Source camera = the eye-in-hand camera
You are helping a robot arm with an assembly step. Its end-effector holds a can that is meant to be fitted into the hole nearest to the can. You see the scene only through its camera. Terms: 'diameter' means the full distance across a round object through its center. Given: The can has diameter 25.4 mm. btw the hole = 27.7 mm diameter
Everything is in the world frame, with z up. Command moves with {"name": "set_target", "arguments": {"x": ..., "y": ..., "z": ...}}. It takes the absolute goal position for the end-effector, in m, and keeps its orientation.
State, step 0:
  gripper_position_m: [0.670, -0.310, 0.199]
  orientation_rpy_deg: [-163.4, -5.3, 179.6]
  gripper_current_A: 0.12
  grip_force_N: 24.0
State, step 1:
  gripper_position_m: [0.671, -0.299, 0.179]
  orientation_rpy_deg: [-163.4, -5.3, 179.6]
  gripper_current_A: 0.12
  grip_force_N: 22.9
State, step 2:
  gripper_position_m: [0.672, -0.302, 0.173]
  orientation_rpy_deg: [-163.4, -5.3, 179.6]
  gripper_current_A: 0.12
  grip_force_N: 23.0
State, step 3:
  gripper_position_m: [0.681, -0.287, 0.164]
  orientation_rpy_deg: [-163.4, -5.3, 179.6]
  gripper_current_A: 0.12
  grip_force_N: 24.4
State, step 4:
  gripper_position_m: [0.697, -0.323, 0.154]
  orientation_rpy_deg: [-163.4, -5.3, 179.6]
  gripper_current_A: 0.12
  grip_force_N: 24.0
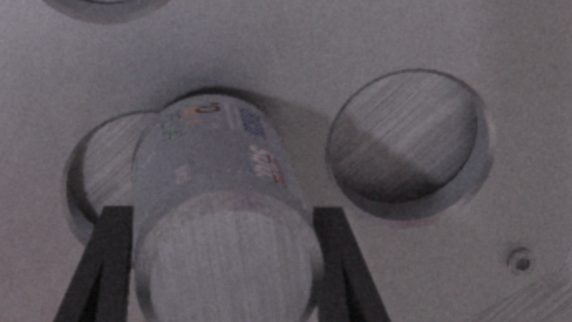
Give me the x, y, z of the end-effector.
[0.697, -0.323, 0.154]
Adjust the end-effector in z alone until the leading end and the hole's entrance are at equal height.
{"name": "set_target", "arguments": {"x": 0.697, "y": -0.323, "z": 0.150}}
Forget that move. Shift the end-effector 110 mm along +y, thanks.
{"name": "set_target", "arguments": {"x": 0.697, "y": -0.213, "z": 0.154}}
